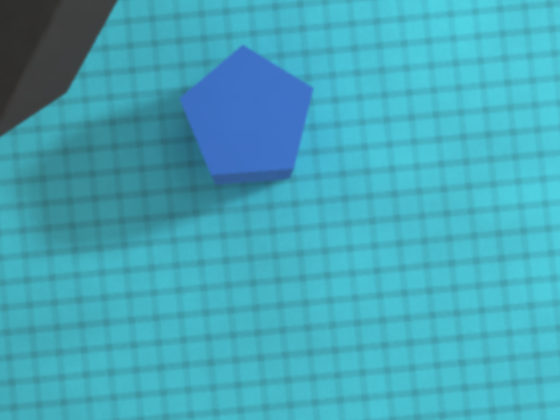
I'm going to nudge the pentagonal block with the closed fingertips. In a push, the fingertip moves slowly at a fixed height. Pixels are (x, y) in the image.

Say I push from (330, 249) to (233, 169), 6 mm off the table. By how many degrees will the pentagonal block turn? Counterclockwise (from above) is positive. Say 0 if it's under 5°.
-28
